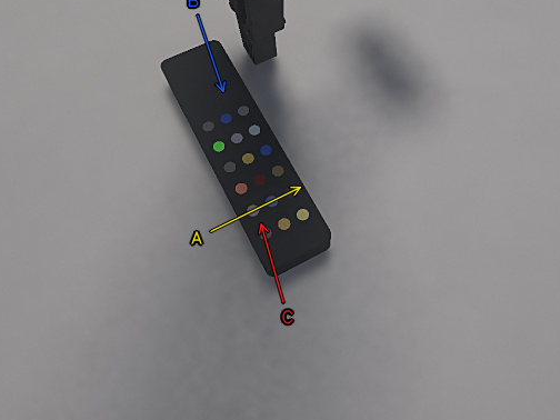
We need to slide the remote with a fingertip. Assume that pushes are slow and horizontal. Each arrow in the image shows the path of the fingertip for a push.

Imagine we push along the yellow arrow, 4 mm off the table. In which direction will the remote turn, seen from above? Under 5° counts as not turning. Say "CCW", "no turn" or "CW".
CCW
